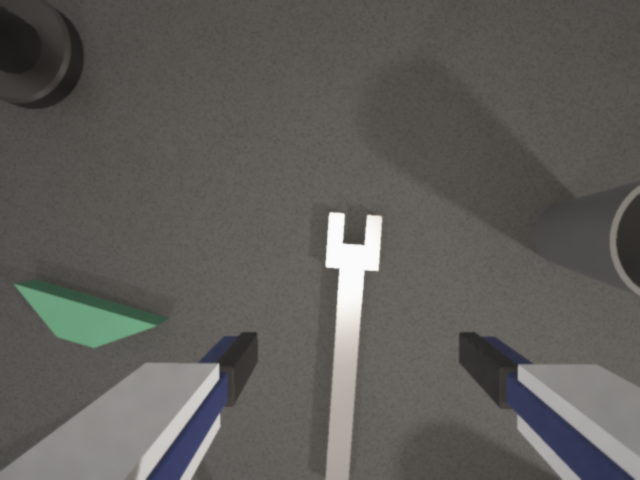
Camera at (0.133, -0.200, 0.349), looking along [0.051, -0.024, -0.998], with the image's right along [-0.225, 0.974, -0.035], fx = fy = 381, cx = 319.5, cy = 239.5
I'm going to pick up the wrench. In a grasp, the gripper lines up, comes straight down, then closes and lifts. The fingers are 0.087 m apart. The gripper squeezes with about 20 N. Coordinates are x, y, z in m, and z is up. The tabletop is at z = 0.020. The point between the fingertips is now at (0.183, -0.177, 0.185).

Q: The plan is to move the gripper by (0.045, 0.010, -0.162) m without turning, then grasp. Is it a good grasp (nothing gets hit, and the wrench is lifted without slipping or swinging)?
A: Yes.
